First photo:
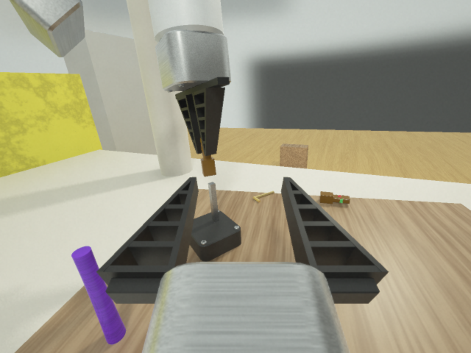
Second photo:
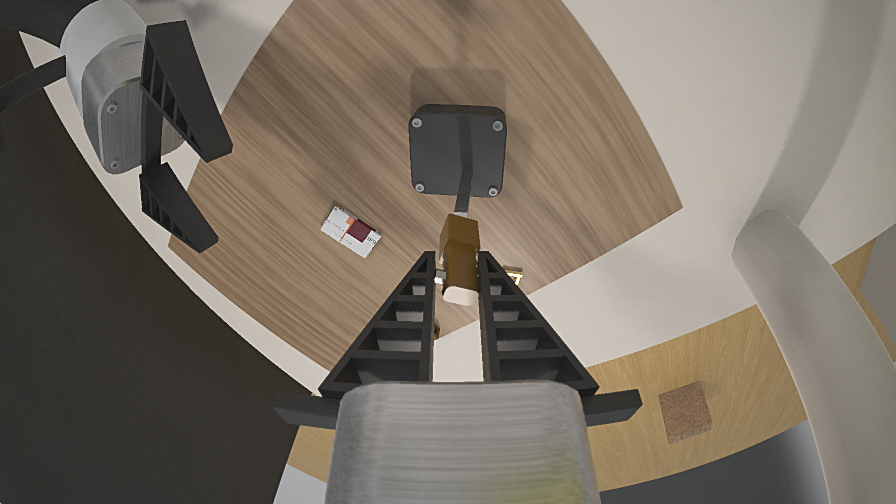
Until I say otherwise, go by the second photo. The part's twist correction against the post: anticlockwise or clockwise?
The twist correction is anticlockwise.
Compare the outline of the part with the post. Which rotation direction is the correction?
Counterclockwise
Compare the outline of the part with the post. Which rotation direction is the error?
Clockwise
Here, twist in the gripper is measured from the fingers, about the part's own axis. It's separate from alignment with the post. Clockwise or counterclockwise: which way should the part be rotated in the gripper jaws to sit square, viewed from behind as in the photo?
Counterclockwise
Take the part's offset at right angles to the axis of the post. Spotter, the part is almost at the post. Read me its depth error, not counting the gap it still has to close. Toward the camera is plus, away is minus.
+1.4 mm
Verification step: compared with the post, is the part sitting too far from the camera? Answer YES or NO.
NO
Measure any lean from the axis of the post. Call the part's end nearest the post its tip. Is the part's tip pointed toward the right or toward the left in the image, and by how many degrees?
Toward the left, 7°
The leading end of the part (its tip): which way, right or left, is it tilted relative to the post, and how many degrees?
Left, 7°
